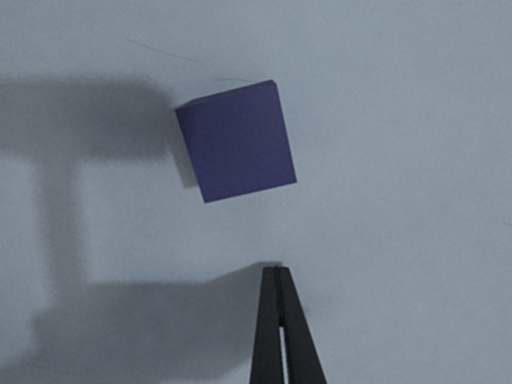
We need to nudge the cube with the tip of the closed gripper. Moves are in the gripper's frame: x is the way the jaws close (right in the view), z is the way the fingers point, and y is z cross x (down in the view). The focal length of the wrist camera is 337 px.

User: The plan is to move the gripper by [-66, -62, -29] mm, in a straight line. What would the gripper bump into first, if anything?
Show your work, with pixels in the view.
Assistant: Path of the gripper's tip: [275, 270] to [86, 166]
Height above the table: 6 mm to 37 mm
Nothing is in the way.
Answer: Nothing

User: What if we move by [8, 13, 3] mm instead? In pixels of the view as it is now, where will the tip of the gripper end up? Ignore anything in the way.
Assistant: [289, 288]
